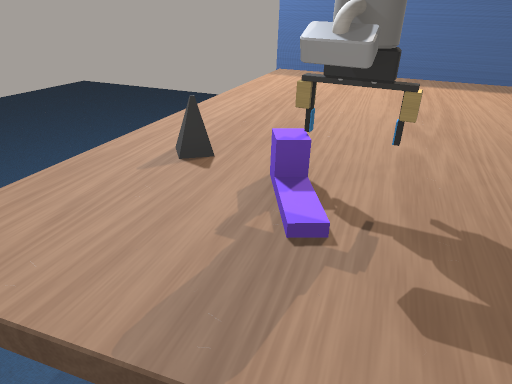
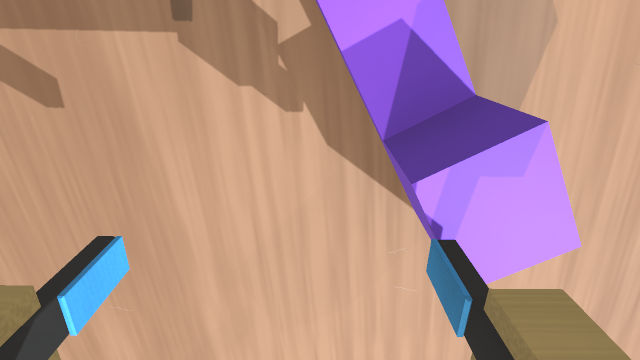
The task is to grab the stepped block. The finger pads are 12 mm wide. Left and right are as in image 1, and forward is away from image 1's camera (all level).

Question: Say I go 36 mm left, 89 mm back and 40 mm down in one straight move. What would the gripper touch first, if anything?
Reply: The stepped block
